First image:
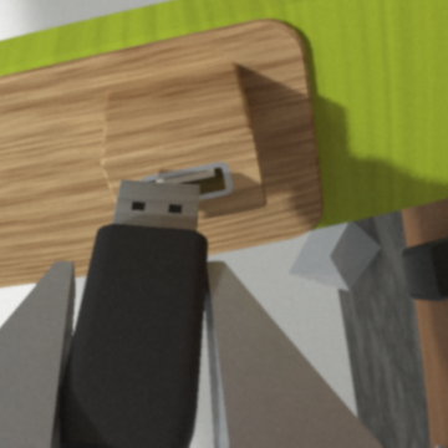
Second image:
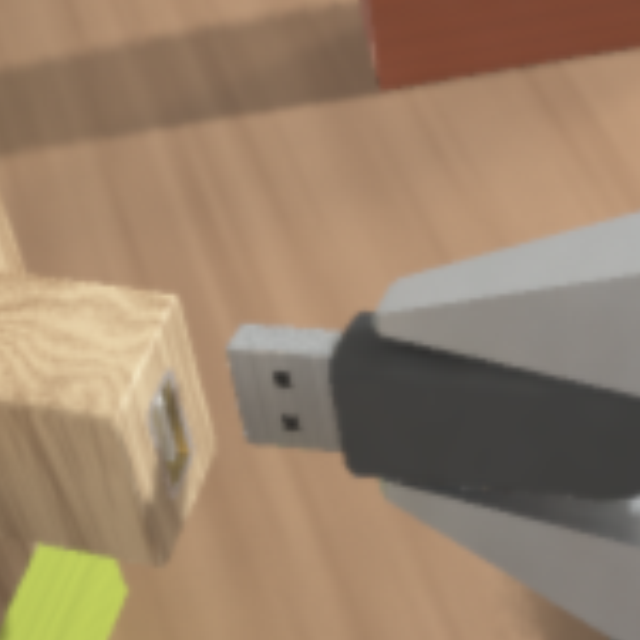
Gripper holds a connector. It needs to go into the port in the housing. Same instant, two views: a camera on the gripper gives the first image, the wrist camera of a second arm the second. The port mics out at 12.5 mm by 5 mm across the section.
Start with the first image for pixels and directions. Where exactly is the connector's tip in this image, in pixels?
x=160, y=192

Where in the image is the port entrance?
x=186, y=185

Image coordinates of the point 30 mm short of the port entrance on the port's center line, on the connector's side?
x=198, y=332

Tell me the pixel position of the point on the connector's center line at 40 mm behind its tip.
x=125, y=430

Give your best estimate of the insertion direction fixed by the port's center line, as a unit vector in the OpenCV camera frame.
[0.00, -0.52, 0.85]

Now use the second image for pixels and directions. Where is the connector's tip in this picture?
x=243, y=384

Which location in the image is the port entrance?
x=170, y=435

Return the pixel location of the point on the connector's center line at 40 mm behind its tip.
x=628, y=417

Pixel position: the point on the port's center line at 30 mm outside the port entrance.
x=454, y=483

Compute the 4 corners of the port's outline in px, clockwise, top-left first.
x=168, y=376, x=190, y=454, x=173, y=491, x=150, y=414

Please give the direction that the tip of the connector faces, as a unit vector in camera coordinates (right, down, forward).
[-0.96, -0.10, 0.27]

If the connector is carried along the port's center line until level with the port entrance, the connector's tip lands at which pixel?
x=182, y=374

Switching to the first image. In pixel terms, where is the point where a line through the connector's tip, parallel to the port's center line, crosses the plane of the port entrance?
x=159, y=165

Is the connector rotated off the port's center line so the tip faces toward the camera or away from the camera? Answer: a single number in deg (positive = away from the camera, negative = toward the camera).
-1.4

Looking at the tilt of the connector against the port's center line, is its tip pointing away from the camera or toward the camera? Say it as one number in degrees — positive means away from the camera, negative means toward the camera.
-1.4

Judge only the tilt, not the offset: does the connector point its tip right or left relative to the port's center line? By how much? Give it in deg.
right, 6.8 degrees

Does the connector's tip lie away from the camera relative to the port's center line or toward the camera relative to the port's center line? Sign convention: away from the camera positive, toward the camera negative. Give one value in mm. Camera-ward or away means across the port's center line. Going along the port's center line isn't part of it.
-4.7

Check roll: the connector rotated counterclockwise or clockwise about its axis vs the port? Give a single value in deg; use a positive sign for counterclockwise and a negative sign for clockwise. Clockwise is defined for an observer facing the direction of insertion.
-14.1
